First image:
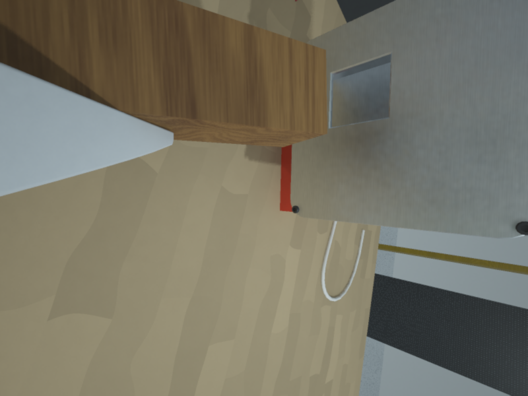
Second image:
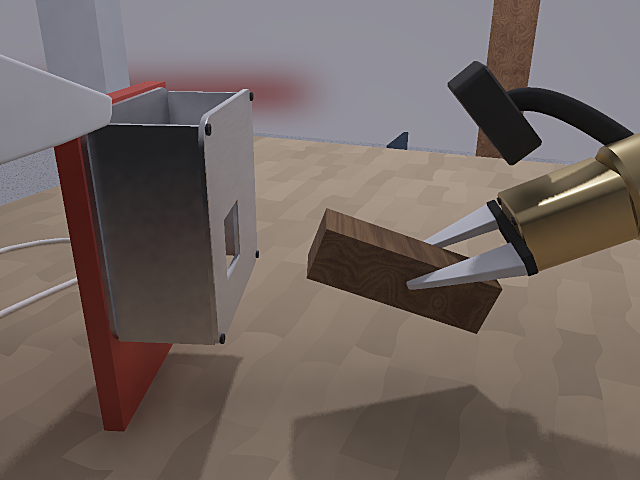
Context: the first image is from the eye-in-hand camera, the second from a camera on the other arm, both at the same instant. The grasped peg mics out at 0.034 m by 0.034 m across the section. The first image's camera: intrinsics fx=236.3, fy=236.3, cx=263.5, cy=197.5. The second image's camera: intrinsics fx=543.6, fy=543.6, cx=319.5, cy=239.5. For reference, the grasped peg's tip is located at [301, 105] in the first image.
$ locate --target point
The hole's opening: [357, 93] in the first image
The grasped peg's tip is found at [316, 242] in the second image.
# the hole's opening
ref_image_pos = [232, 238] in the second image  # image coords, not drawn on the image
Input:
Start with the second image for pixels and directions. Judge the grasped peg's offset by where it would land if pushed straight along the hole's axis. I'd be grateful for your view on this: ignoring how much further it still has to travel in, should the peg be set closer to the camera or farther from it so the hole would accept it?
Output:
closer
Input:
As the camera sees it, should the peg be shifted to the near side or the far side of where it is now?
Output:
the near side
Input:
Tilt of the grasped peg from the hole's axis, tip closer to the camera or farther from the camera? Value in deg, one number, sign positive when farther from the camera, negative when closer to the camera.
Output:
-11
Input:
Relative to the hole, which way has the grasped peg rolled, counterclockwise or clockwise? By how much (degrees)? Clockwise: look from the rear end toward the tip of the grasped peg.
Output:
counterclockwise, 1°
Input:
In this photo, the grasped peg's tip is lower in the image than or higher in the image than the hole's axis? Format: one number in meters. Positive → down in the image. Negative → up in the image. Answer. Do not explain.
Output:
0.0005
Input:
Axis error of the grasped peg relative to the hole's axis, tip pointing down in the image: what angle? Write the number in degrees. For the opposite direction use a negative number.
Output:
-17
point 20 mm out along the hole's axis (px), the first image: [343, 81]
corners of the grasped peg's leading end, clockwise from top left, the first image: [281, 83], [326, 49], [327, 133], [282, 147]
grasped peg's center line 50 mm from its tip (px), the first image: [194, 86]
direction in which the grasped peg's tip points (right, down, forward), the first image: [0.88, -0.05, 0.48]
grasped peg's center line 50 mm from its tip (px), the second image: [392, 267]
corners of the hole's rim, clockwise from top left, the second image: [237, 200], [239, 254], [227, 279], [224, 220]
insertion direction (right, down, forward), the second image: [-1.00, -0.03, 0.05]
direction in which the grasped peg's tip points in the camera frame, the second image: [-0.94, -0.32, -0.13]
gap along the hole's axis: 0.0475 m
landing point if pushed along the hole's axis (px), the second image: [239, 239]
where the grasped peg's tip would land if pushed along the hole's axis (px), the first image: [343, 127]
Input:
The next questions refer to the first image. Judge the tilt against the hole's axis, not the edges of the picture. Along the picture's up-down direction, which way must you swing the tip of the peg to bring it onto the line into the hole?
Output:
Downward
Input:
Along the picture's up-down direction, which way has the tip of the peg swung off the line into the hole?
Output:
Upward
